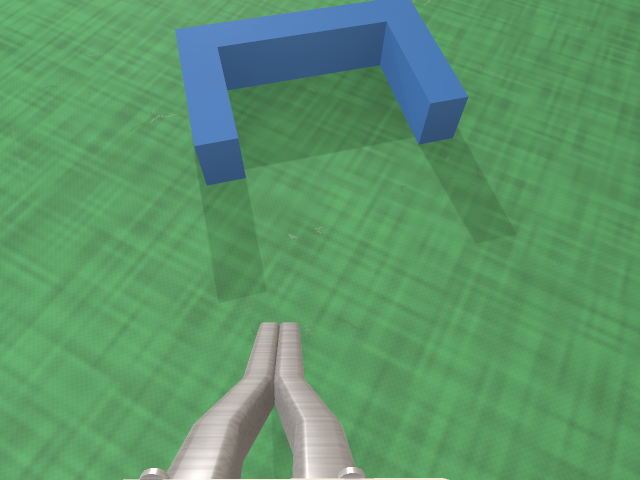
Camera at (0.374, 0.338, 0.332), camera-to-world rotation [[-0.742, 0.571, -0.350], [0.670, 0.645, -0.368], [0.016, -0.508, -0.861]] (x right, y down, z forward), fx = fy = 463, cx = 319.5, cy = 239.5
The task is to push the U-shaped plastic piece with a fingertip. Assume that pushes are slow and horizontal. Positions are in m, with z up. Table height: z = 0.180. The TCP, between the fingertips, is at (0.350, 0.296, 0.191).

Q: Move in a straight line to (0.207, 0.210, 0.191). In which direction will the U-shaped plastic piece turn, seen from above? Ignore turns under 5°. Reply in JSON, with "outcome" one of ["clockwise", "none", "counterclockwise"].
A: {"outcome": "counterclockwise"}
